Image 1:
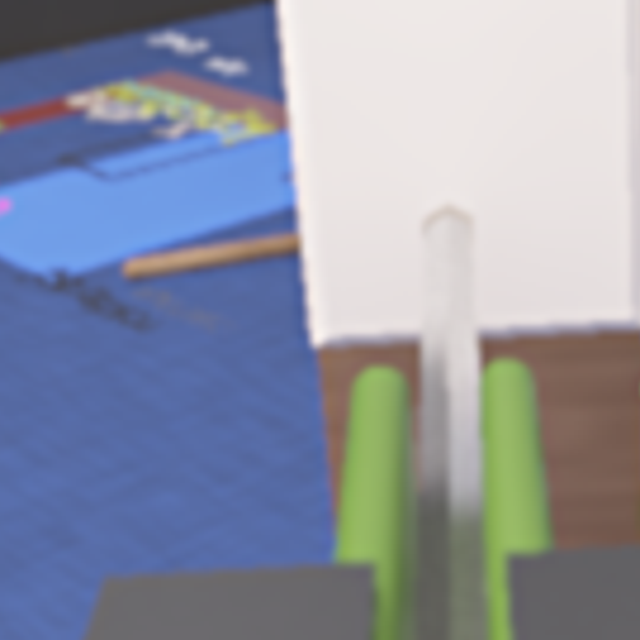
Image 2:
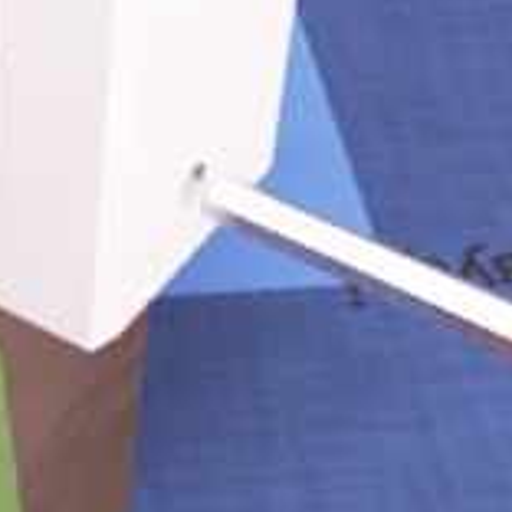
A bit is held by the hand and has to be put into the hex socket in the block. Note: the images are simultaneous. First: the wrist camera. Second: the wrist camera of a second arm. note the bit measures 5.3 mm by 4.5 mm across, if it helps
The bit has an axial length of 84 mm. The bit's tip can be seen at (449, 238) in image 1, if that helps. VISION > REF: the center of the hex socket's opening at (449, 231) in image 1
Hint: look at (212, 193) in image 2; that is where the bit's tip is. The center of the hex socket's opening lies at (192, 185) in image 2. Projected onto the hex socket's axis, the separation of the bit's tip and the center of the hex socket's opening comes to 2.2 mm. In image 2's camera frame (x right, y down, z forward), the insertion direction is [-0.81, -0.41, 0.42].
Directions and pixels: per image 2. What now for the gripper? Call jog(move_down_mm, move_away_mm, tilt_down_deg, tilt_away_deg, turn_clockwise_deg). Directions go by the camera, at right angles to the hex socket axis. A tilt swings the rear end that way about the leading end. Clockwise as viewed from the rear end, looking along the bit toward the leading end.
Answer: jog(0.0, 0.0, 0, 0, 0)
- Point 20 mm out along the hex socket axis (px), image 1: (450, 306)
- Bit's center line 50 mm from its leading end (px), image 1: (451, 474)
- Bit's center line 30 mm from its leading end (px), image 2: (486, 317)
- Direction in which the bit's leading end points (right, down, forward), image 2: [-0.81, -0.41, 0.42]
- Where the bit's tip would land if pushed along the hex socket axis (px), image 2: (192, 185)
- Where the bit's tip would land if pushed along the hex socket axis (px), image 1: (449, 230)
